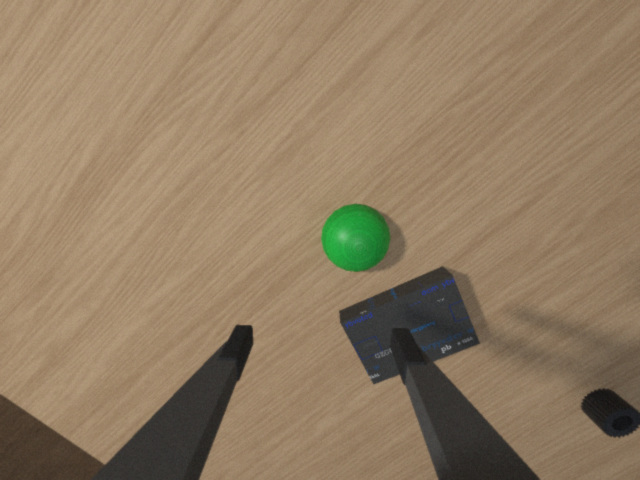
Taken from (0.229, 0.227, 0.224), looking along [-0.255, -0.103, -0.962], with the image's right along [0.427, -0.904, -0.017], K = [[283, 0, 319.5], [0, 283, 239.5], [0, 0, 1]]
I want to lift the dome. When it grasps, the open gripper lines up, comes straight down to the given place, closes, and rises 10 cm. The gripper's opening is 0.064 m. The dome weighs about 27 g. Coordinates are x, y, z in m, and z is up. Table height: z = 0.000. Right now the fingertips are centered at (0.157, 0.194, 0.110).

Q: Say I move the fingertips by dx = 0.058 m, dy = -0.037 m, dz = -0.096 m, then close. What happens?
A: A finger hits the dome on the way in.

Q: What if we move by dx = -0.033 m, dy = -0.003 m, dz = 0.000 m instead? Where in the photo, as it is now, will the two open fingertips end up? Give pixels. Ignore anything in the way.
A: (235, 389) and (364, 392)

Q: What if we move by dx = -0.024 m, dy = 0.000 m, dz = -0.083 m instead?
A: (268, 294) and (351, 296)

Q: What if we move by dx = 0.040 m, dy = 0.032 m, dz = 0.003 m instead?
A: (215, 233) and (371, 236)

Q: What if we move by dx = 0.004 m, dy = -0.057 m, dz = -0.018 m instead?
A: (360, 348) and (478, 350)
